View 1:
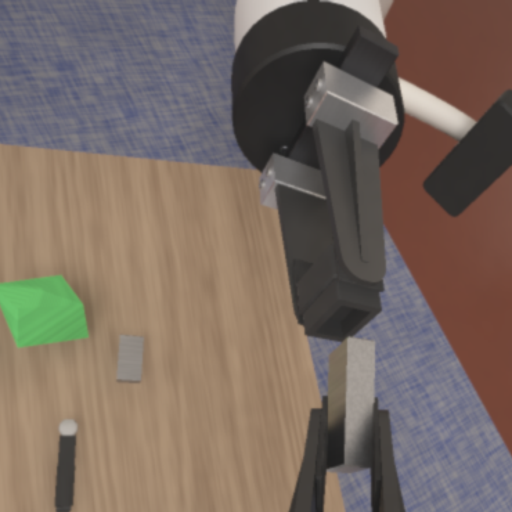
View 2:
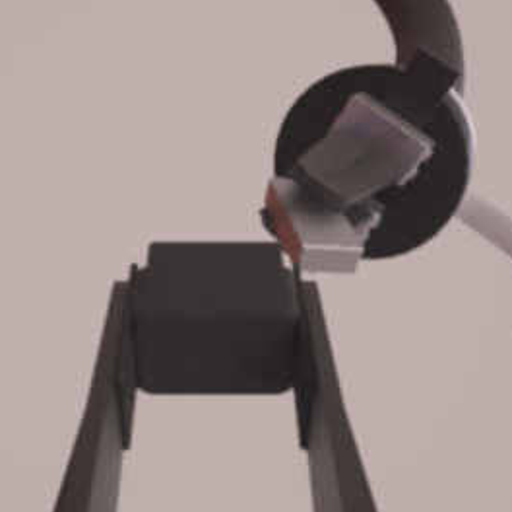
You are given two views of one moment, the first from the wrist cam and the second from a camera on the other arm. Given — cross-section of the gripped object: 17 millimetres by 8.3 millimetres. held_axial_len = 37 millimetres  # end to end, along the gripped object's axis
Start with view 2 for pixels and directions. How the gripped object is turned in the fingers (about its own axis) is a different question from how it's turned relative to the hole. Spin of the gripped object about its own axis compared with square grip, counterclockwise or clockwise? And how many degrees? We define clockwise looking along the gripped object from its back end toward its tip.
Clockwise, 20°

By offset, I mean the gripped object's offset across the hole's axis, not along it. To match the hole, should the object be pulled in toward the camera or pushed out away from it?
Pulled in

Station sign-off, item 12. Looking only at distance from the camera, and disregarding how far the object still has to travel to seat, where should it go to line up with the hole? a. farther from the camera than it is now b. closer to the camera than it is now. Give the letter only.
b

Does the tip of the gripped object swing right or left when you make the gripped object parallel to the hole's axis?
Left

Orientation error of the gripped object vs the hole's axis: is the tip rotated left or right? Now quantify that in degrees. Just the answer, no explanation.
Right, 10°

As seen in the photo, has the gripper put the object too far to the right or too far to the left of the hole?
It has put it too far to the right.

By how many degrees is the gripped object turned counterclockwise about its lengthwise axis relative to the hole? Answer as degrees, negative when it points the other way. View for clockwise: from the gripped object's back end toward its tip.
+11

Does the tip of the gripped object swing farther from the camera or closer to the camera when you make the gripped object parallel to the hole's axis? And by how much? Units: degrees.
Farther, 1°
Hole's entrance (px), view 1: [342, 322]
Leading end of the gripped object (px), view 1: [351, 346]
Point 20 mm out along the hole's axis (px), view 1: [347, 370]
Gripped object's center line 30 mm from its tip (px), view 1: [348, 446]
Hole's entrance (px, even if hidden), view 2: [215, 277]
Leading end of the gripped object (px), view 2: [329, 260]
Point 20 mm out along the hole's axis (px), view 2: [215, 224]
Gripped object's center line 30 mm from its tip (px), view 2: [299, 202]
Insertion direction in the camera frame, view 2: [0.00, 0.61, -0.79]
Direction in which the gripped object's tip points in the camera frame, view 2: [0.18, 0.57, -0.81]
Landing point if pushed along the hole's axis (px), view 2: [345, 336]
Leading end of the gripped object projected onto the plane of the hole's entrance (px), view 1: [342, 268]

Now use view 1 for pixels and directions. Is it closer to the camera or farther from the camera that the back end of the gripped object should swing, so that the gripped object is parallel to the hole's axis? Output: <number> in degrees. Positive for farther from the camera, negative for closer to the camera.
-7

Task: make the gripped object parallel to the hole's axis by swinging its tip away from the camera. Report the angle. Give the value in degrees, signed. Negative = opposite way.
+7
